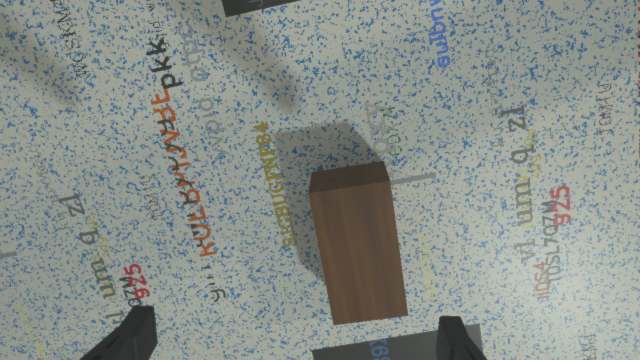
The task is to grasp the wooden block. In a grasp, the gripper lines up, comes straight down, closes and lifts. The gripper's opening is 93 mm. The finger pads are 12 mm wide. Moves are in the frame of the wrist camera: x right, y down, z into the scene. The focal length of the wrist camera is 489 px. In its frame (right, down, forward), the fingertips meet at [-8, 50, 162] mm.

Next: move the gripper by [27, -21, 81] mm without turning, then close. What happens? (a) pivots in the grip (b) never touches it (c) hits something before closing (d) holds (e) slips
d

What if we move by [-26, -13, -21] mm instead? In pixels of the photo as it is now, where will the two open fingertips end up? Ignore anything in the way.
[43, 301] and [363, 311]

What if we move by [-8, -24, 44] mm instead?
[173, 237] and [393, 244]

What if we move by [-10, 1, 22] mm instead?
[149, 311] and [396, 319]

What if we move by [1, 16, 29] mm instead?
[183, 345] and [420, 353]

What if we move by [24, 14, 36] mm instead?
[244, 333] and [475, 341]

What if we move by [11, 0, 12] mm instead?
[197, 314] and [458, 323]
